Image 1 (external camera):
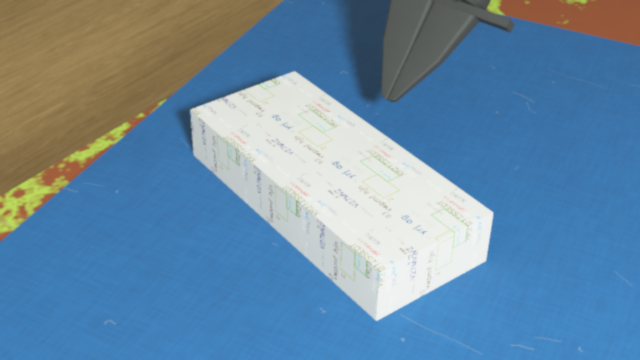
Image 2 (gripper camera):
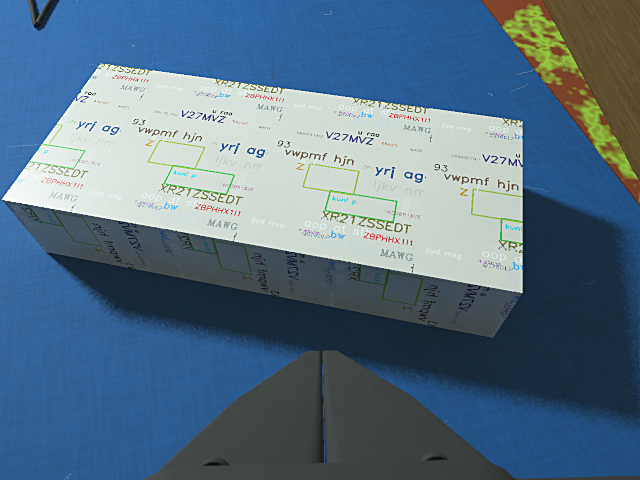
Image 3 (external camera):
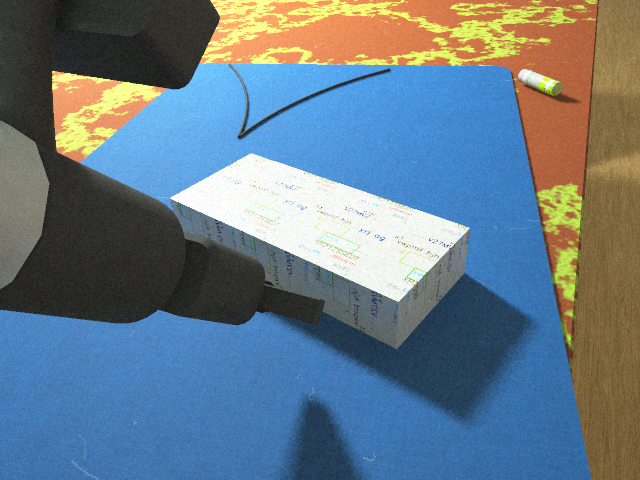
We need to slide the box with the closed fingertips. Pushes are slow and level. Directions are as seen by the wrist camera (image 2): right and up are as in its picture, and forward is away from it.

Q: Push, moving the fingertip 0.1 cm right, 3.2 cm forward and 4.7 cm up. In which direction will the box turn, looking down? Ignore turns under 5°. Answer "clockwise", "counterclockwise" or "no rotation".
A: counterclockwise
